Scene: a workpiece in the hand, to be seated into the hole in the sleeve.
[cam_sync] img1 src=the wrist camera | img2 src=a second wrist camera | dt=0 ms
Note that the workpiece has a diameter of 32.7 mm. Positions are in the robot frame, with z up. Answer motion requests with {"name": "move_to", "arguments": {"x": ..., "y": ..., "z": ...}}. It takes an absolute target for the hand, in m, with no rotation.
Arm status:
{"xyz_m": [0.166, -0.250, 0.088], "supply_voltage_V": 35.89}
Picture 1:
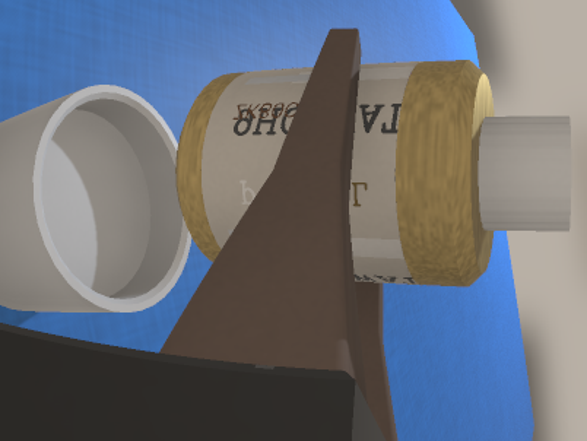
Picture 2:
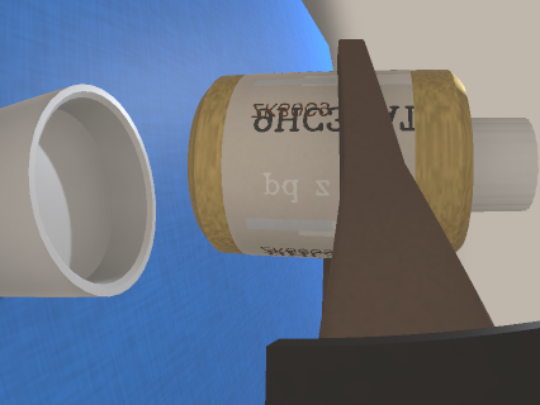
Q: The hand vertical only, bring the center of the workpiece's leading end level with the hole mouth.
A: {"name": "move_to", "arguments": {"x": 0.166, "y": -0.250, "z": 0.061}}
